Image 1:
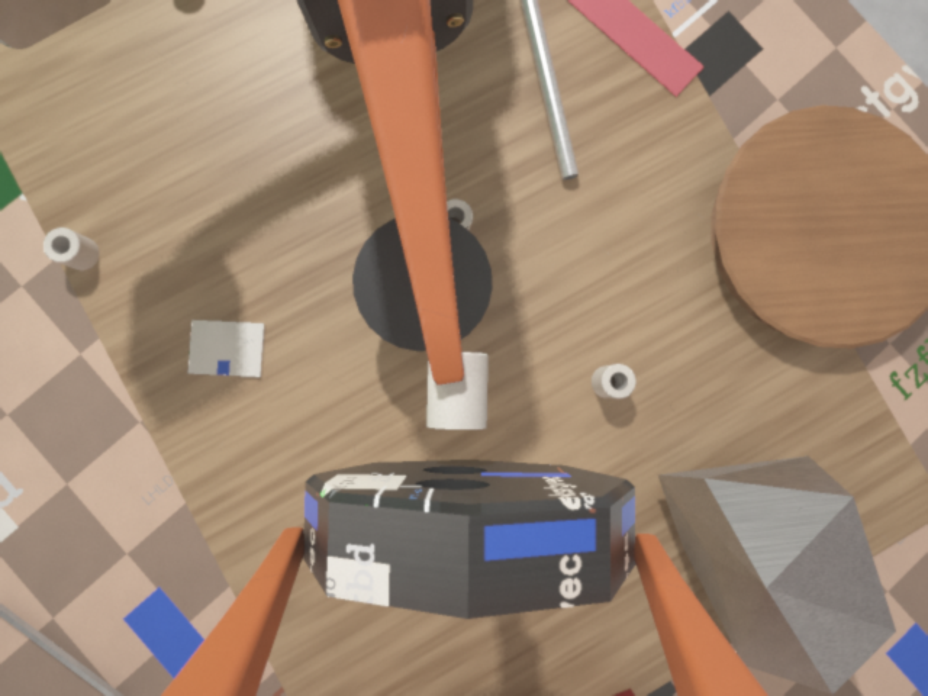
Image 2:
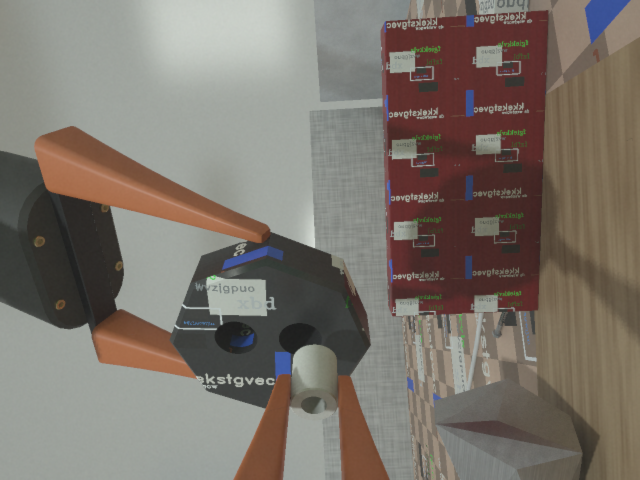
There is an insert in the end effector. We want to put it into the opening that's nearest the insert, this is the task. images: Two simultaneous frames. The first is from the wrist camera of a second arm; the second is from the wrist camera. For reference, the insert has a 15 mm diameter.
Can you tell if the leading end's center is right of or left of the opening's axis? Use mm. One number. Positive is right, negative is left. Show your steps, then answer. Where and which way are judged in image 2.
Leading end at [314, 360], opening at [300, 339]
Gap along the axis ≈ 10.0 mm
Pushed straight in, it lands at [315, 340]
Its miss has a component of 15.0 px right
Scale that way ≈ 2.77 px/mm
Offset = 15.0 / 2.77 = 5.4 mm
Final answer: 5.4
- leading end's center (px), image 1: [456, 427]
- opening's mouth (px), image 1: [455, 470]
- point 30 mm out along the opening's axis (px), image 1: [456, 346]
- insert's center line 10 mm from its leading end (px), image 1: [457, 387]
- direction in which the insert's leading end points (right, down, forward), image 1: [-0.02, 1.00, -0.06]
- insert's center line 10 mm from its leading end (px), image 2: [314, 383]
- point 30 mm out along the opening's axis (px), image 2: [296, 408]
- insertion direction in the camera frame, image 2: [0.02, -0.51, 0.86]
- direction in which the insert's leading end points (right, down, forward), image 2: [0.02, -0.52, 0.86]
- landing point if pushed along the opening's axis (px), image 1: [456, 467]
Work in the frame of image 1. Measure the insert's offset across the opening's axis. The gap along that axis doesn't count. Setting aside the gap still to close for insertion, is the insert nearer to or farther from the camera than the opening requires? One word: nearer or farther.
farther
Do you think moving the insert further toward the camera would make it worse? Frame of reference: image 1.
No
